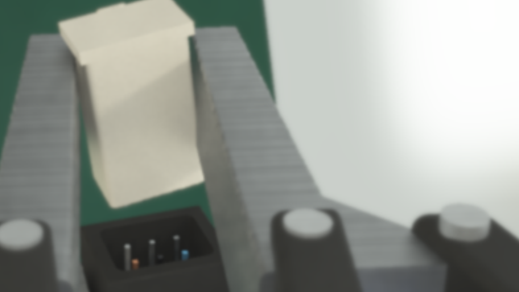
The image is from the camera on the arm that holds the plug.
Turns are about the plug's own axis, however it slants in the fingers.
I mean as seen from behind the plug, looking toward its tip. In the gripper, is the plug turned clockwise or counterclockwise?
Counterclockwise
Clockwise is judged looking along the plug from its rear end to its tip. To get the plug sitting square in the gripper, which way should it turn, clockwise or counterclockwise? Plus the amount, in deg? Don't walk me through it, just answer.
16 deg clockwise
